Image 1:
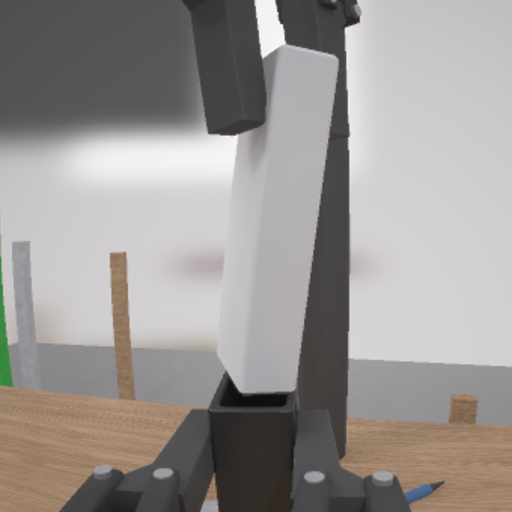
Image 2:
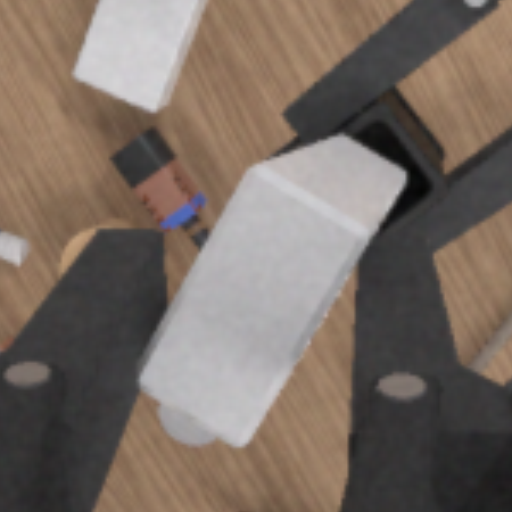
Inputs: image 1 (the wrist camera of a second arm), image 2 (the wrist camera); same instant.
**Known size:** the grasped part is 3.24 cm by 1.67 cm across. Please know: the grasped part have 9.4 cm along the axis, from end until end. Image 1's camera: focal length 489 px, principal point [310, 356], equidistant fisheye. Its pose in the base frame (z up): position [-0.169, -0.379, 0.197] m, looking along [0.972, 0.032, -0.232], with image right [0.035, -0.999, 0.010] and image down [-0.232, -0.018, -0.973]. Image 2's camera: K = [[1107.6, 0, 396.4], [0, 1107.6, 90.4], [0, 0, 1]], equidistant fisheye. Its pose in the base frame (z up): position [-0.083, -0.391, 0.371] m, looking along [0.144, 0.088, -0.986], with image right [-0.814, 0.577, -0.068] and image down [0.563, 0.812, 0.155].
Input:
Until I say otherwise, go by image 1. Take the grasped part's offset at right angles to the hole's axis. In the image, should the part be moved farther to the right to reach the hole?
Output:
Yes

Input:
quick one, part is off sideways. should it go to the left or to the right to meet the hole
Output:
to the right

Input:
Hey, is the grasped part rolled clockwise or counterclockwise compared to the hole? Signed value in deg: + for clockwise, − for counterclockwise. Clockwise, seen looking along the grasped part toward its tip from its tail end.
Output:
-22

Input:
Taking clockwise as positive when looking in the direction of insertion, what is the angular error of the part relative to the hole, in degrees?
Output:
-22°

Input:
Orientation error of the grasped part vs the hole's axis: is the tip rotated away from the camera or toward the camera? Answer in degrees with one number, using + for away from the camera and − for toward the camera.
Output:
1

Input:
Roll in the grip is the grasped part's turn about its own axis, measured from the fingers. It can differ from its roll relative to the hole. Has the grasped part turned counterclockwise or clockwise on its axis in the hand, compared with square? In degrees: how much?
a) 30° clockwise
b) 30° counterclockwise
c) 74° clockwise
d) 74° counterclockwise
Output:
a

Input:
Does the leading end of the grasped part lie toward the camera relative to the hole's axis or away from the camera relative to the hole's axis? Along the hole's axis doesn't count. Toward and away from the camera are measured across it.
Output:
Away

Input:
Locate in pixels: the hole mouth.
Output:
[257, 382]

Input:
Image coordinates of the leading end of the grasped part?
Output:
[252, 373]

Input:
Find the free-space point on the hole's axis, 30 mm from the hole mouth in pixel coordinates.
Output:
[254, 285]

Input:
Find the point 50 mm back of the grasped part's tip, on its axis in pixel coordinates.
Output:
[270, 209]

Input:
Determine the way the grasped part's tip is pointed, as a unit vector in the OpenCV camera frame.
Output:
[-0.13, 0.94, 0.33]

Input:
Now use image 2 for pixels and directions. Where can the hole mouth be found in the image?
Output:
[341, 203]

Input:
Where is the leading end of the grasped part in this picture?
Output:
[334, 221]

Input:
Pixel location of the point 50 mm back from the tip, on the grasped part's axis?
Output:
[298, 257]

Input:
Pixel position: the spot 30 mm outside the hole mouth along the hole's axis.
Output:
[335, 238]

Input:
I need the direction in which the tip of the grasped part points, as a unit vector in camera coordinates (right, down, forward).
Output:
[0.06, 0.00, 1.00]

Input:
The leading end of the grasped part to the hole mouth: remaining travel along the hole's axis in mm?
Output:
2 mm

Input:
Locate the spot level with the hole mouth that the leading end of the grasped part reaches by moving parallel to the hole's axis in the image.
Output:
[334, 219]

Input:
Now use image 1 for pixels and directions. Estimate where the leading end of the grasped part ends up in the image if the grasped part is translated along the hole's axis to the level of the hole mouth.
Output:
[253, 379]

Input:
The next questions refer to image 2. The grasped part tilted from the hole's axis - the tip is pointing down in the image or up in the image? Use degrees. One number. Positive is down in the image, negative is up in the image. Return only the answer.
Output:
6

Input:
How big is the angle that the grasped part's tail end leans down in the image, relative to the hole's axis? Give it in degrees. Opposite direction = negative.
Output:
-6
